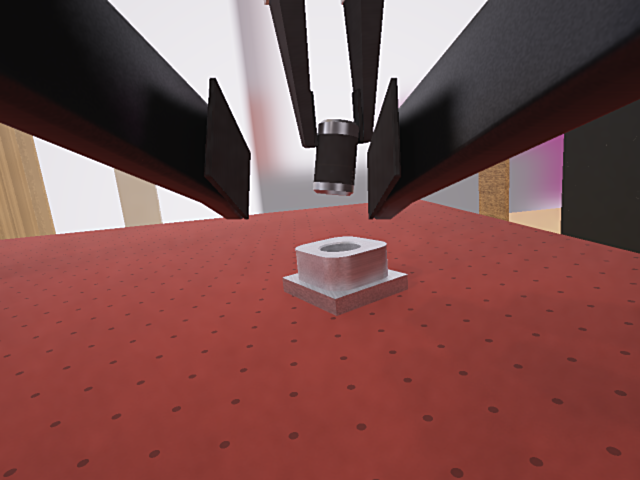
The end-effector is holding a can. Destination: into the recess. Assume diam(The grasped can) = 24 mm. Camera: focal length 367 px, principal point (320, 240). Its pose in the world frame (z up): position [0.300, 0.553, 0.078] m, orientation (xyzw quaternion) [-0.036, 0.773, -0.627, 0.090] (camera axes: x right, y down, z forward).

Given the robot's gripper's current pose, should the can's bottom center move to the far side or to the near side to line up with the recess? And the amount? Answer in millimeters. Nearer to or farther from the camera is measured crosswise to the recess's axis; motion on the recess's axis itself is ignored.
Hard to tell from this view: probably between 10 mm to the near side and 2 mm to the far side. A closer look or another angle would help.
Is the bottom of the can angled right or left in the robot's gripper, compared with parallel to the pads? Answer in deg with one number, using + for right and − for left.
-11
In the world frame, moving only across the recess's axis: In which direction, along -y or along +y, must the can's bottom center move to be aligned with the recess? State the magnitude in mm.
Unclear from this view: probably between 3 mm -y and 7 mm +y. I'd look again from closer, or from another side.
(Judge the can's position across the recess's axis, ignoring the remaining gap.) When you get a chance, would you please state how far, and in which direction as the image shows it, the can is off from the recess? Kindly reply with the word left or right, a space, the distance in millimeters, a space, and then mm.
left 2 mm
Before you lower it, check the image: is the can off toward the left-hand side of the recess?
Yes
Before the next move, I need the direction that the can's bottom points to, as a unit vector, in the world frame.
[0.15, 0.12, -0.98]
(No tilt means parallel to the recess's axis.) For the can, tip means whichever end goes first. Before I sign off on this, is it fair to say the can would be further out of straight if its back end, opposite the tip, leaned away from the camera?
Yes
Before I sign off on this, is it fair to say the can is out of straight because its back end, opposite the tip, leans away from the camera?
Yes
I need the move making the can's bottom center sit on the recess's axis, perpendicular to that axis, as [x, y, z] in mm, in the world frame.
[-1.9, 1.0, 0.0]
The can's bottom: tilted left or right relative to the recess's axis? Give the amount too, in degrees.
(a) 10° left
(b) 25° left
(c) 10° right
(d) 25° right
a
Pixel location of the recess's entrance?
(340, 246)
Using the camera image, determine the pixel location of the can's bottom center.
(333, 194)
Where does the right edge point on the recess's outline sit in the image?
(361, 244)
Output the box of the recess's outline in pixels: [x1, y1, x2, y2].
[319, 241, 361, 251]
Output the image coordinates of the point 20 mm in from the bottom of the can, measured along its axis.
(335, 160)
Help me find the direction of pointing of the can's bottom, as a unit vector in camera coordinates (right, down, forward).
[-0.08, 0.99, 0.11]
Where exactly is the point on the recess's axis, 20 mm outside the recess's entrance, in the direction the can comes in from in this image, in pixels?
(337, 213)
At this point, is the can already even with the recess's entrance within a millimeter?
no
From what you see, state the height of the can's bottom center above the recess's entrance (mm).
32
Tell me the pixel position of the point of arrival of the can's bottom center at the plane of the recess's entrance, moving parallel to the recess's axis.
(337, 246)
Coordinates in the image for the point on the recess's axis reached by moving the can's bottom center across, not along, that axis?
(336, 194)
